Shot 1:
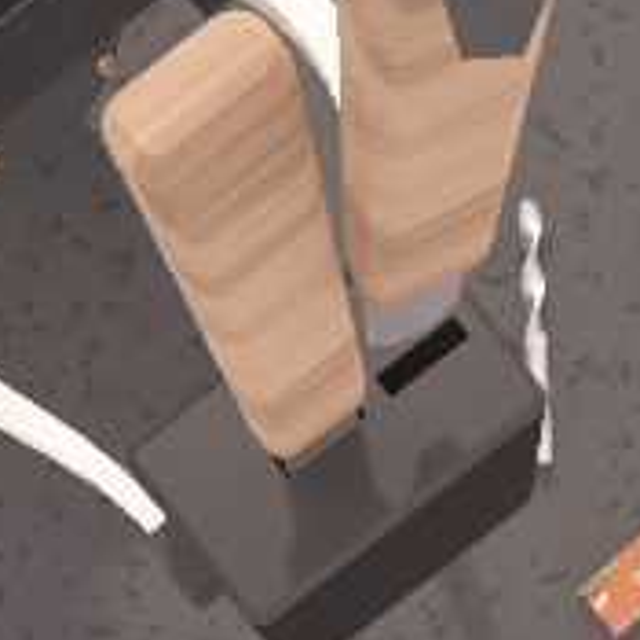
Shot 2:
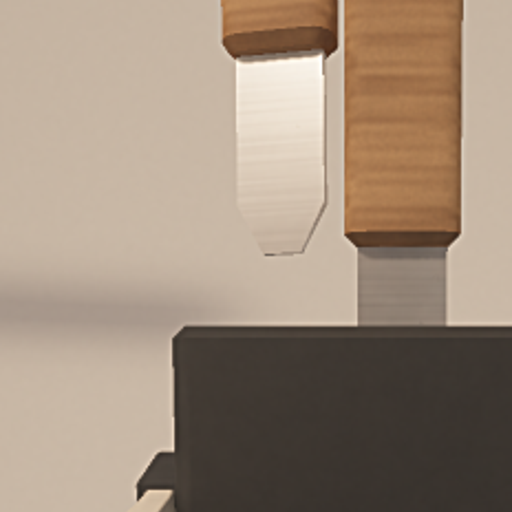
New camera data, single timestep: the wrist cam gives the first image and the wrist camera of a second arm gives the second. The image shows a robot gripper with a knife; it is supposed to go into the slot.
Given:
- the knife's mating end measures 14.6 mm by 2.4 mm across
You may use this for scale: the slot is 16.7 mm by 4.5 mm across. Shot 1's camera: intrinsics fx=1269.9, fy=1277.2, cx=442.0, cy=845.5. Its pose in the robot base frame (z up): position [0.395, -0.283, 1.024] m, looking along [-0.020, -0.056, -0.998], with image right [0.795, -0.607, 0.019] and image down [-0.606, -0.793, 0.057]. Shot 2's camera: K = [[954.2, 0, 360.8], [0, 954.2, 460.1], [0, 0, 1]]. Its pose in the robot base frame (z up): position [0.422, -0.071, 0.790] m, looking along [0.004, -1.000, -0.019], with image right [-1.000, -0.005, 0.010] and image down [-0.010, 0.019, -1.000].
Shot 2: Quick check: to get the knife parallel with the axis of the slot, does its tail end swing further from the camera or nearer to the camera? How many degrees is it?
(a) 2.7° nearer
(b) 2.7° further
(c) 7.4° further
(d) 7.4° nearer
d

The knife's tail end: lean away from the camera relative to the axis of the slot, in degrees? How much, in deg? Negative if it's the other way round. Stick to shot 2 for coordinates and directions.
+7.4

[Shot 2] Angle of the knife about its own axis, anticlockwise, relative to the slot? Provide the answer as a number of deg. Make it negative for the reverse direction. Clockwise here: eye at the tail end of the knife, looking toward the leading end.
-9.8

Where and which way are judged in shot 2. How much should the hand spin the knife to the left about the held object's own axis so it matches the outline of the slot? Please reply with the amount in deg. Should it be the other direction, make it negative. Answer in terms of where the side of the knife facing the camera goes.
-9.8
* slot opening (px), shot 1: (422, 356)
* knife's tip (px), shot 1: (408, 333)
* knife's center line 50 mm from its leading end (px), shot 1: (424, 194)
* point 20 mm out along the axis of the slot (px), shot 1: (416, 302)
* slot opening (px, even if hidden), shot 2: (271, 329)
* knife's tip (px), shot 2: (282, 254)
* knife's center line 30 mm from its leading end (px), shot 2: (280, 72)
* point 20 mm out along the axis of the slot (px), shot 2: (270, 205)
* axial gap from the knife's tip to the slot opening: 12.2 mm
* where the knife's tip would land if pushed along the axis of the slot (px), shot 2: (283, 329)
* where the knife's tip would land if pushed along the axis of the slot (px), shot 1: (412, 364)

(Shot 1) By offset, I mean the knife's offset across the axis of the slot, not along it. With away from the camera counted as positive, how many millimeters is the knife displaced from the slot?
-1.1 mm

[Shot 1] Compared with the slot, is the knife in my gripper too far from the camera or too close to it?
It's too close to the camera.

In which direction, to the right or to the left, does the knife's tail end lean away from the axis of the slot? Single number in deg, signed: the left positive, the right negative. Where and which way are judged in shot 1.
-4.4
